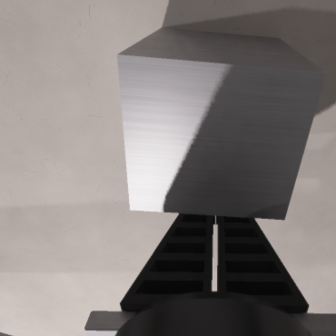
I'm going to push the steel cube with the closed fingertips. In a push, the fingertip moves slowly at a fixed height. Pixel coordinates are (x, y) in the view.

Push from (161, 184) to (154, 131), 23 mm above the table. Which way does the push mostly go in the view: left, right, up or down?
up

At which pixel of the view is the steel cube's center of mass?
(215, 111)

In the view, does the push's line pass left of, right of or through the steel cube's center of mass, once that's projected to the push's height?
Left of it

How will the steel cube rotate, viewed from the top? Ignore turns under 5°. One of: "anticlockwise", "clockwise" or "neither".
clockwise
